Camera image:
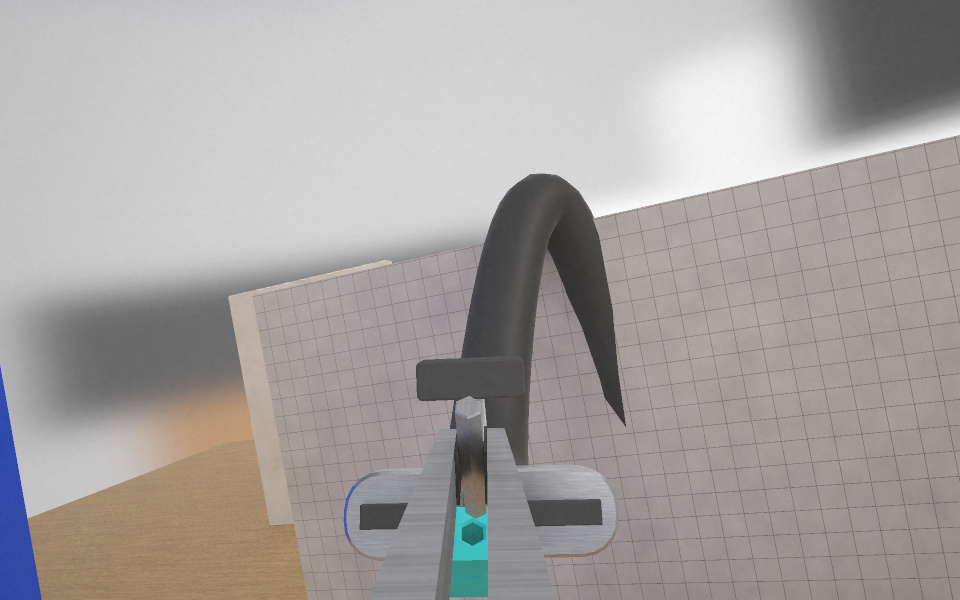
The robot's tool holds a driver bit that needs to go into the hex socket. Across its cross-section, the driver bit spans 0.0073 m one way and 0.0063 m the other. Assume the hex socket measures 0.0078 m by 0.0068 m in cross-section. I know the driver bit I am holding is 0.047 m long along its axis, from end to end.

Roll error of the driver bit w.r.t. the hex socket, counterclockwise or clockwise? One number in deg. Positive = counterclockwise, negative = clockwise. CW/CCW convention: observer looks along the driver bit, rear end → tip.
-3
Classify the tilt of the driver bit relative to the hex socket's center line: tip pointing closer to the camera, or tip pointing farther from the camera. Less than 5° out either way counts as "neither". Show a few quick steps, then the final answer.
Tip at (476,508)
30 mm back along its center line: (471,448)
If it were straight, that would be at (472,447)
The difference has a component of 1.3 px closer to the camera
At about 3.14 px/mm, that's 1.3 / 3.14 = 0.4 mm
Its rear end leans asin(0.4 / 30) = 1° that way, so its tip points farther from the camera
=> neither
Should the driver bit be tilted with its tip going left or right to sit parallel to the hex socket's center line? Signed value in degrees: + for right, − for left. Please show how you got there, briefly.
Tip at (476,508)
30 mm back along its center line: (471,448)
If it were straight, that would be at (472,447)
The difference has a component of 1.2 px left
At about 3.77 px/mm, that's 1.2 / 3.77 = 0.3 mm
Its rear end leans asin(0.3 / 30) = 1° that way, so its tip points right
=> -1
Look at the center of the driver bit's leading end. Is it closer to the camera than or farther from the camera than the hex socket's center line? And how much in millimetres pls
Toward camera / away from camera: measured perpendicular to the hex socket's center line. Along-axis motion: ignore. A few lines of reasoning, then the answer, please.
Tip at (476,508), hex socket at (472,532)
Gap along the axis ≈ 12.9 mm
Pushed straight in, it lands at (477,530)
Its miss has a component of 1.6 px farther from the camera
Scale that way ≈ 3.03 px/mm
Offset = 1.6 / 3.03 = 0.5 mm
=> Farther, 0.5 mm
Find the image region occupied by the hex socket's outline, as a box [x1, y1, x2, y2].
[461, 521, 483, 543]
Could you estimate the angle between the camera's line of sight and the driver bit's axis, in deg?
30°
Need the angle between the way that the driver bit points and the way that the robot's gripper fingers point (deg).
61°
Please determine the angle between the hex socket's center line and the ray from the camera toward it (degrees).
29°
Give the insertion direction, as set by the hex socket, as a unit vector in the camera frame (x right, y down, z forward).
[0.03, 0.77, 0.64]
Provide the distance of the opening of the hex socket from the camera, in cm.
19.4 cm
